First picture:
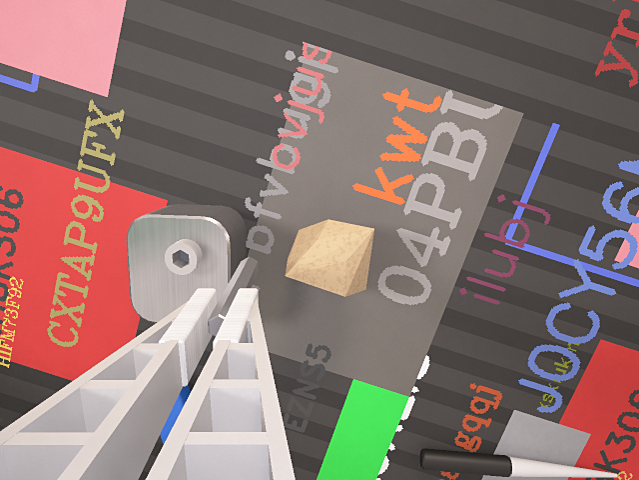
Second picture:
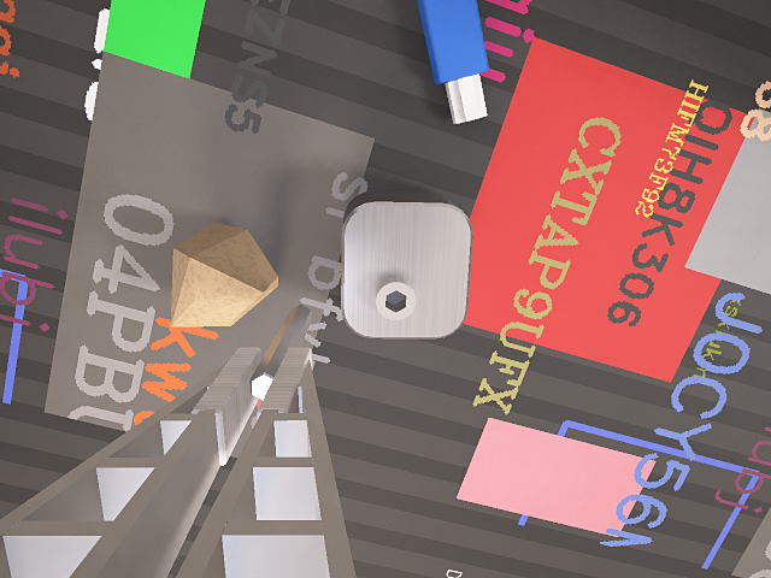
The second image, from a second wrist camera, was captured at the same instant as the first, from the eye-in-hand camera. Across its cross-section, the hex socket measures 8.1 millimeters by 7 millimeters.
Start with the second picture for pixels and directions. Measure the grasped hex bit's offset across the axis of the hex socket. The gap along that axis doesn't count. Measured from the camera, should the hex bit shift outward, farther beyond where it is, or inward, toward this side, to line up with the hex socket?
Inward
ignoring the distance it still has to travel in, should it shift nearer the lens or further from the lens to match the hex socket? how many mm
nearer the lens, 1.8 mm
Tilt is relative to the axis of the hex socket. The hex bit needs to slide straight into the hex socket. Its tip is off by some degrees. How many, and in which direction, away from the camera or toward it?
2 degrees, away from the camera.
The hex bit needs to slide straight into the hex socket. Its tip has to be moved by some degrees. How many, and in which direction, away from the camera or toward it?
2 degrees, toward the camera.
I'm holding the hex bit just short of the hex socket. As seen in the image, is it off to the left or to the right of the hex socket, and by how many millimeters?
To the left, 31.2 mm
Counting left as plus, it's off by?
31.2 mm
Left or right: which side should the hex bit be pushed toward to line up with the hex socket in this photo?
right
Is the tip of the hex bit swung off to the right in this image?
Yes.
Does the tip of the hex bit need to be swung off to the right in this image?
No.
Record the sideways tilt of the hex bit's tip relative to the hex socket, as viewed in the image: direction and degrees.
Right, 3°
